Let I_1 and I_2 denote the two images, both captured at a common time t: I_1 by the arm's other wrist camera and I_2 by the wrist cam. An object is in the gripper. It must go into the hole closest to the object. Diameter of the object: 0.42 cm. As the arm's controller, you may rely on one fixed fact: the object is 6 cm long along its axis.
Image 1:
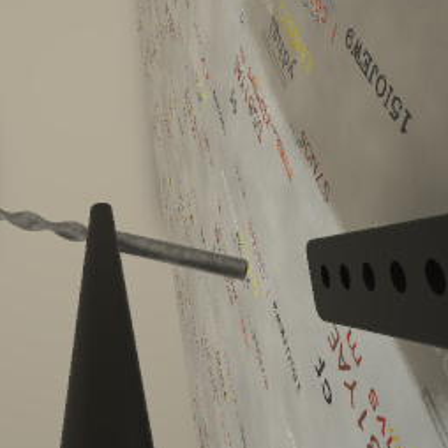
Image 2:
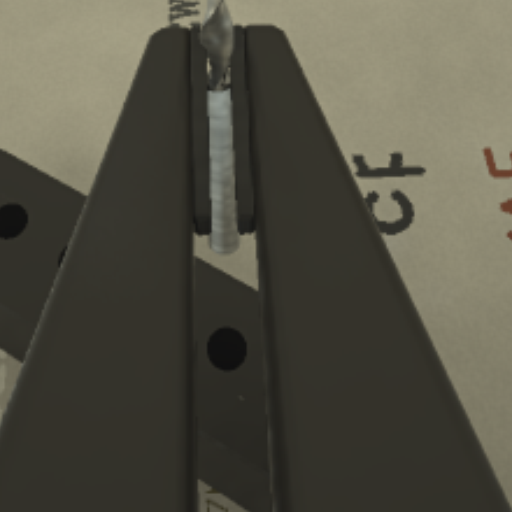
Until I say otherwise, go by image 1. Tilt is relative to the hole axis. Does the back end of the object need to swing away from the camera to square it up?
No

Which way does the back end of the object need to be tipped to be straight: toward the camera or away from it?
The back end needs to be tipped toward the camera.

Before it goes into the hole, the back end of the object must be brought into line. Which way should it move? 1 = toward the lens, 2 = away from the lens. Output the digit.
1

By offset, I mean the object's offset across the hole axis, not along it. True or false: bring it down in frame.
True

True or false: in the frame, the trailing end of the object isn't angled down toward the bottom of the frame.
True

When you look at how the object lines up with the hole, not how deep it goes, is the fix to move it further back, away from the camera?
No

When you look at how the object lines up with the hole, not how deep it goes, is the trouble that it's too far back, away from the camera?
Yes
